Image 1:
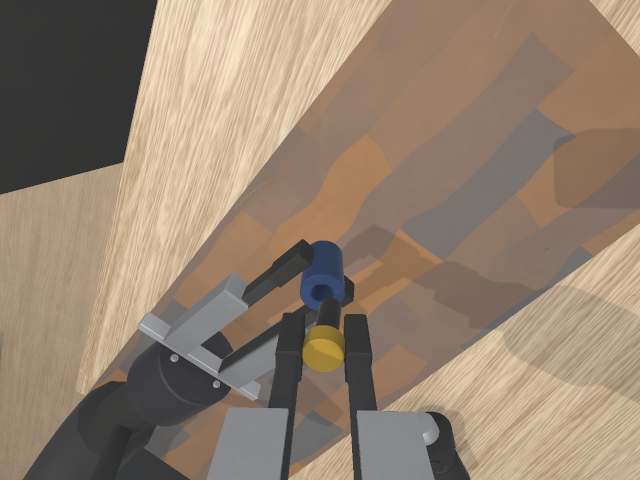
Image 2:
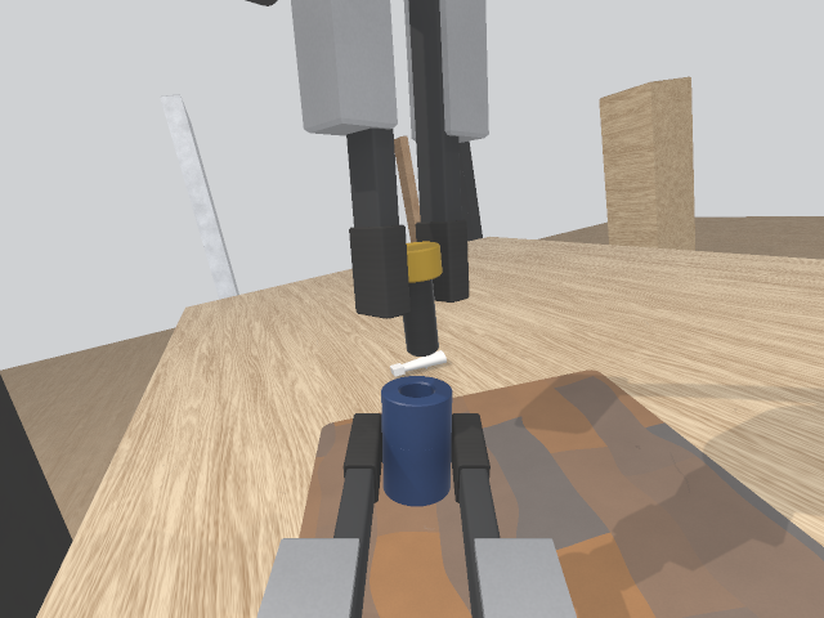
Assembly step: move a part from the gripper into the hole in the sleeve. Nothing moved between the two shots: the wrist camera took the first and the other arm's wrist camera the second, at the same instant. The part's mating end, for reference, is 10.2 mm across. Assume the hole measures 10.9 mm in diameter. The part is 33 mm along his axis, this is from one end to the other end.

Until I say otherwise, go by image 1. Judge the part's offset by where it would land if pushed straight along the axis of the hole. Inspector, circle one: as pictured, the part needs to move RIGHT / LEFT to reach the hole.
Left
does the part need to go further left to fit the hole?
yes
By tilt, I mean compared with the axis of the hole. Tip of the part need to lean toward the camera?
Yes
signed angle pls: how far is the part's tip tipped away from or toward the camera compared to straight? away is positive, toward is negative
+3°
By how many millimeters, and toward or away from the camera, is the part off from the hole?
1.5 mm toward the camera.
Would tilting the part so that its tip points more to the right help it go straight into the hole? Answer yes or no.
no
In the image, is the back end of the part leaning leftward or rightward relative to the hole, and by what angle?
Leftward, 6°
